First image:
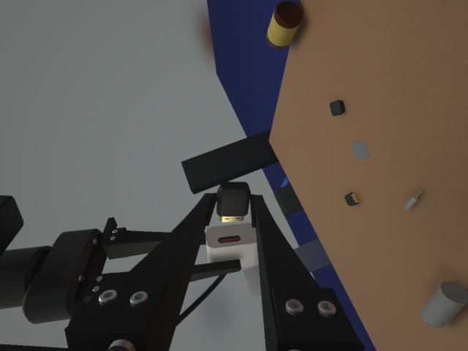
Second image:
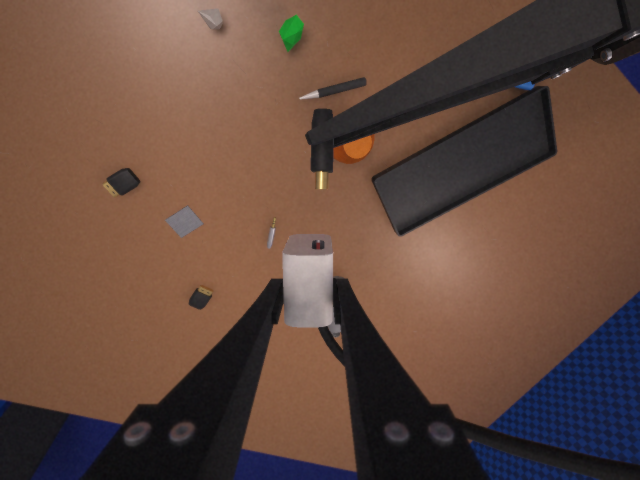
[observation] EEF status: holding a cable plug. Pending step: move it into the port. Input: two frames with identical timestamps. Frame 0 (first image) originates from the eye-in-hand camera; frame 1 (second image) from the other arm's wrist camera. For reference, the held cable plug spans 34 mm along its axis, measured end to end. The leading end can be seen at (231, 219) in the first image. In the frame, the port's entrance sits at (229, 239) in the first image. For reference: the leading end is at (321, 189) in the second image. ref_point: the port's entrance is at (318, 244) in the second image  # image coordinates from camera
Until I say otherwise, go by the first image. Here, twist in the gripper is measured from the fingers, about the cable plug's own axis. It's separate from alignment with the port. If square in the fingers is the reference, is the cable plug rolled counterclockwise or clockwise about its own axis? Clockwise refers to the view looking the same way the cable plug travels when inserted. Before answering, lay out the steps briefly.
Across its leading end, its midline runs from (219, 219) to (243, 218)
Square in the fingers, that would run from (219, 218) to (243, 220)
So it's rolled about 9° counterclockwise
=> Counterclockwise
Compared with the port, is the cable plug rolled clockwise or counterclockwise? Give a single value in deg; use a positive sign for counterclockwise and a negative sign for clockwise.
-3
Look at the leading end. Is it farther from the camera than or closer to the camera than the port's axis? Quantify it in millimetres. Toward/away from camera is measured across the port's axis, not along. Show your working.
The first image: leading end at (231, 219), port at (229, 239)
The second image: leading end at (321, 189), port at (318, 244)
Let g be the gap along the axis, d the offset away from the first image's camera, and s the offset to the right in the first image
s ≈ 1.9 mm
In the first image it looks 15.1 mm out along the axis: 0.61 g + 0.79 d - 0.01 s = 15.1
In the second image it looks 26.3 mm out along the axis: 0.97 g + 0.03 d + 0.24 s = 26.3
Solving: g = 26.7 mm, d = -1.5 mm
=> Closer, 1.5 mm
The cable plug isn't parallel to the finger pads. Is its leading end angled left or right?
Left
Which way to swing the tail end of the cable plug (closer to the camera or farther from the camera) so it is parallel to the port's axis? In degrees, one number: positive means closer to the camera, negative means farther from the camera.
-1
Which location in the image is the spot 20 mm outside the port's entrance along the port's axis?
(229, 223)
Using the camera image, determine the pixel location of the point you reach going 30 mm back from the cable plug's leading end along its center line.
(234, 190)
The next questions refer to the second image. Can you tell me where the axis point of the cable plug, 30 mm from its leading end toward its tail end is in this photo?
(323, 123)
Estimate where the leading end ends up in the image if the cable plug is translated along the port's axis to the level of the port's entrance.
(321, 243)
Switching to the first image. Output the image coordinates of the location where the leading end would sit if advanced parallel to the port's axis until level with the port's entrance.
(231, 240)
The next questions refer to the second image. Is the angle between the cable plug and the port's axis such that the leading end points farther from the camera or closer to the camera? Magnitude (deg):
Closer, 3 degrees
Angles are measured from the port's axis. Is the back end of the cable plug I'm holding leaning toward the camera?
No.
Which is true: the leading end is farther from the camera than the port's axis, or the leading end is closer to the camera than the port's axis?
Farther
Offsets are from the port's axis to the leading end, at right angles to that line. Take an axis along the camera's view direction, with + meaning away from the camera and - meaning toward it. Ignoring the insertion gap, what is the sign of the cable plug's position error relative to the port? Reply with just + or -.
+
